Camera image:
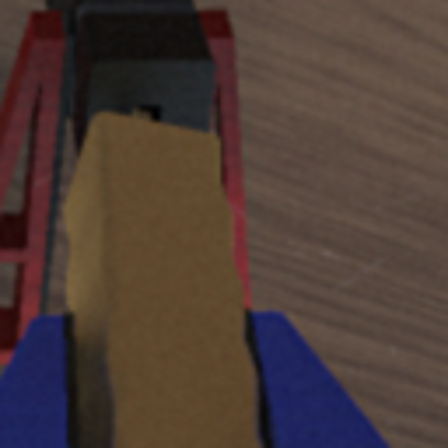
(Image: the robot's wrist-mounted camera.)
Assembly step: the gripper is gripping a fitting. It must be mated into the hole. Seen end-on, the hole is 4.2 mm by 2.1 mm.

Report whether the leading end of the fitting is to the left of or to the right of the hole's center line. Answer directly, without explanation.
left

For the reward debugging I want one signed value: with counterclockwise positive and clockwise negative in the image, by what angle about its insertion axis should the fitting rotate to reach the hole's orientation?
11°

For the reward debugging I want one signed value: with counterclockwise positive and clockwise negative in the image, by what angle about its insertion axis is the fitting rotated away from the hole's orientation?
-11°

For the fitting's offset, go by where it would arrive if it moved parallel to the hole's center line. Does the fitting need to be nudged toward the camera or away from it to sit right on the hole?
Away from it

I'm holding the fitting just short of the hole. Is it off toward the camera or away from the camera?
It's off toward the camera.

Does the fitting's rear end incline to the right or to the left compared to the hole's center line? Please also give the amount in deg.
6° left

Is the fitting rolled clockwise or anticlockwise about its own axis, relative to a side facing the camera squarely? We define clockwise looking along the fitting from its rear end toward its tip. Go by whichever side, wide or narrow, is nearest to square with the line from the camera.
clockwise
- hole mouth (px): (149, 124)
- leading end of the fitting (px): (136, 128)
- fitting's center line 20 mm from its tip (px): (151, 286)
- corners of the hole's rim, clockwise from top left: (139, 104), (162, 104), (158, 144), (135, 145)
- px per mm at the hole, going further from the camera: 9.6
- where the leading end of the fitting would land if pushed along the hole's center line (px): (133, 116)
